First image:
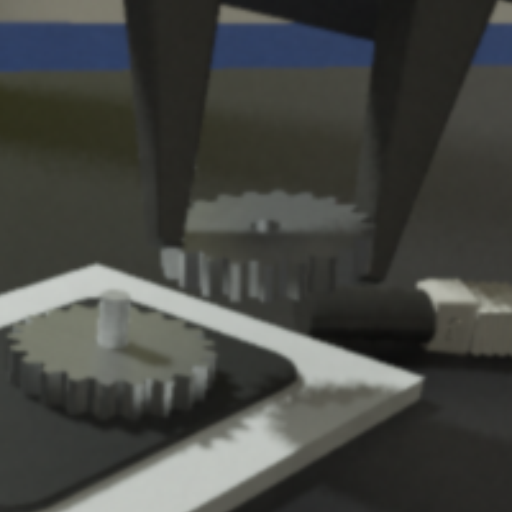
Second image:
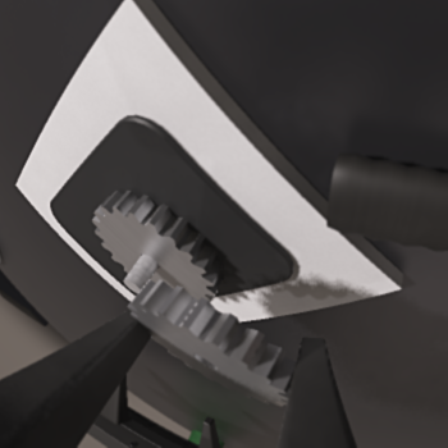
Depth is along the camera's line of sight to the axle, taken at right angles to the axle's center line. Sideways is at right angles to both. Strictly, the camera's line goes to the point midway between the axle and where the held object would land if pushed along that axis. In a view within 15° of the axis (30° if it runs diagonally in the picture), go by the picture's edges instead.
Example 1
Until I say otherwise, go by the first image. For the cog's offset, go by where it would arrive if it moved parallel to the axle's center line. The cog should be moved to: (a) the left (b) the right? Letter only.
a

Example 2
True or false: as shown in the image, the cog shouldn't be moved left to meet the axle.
False

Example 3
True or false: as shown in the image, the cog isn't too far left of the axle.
True

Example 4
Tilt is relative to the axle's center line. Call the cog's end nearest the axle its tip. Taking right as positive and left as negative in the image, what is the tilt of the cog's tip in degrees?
6.9°

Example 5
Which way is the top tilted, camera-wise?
Toward the camera.

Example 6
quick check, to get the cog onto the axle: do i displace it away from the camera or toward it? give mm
toward the camera, 12.2 mm

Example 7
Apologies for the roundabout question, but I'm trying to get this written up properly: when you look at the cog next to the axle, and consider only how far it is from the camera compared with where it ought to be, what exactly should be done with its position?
Move it closer to the camera

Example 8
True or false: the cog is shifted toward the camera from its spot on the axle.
False
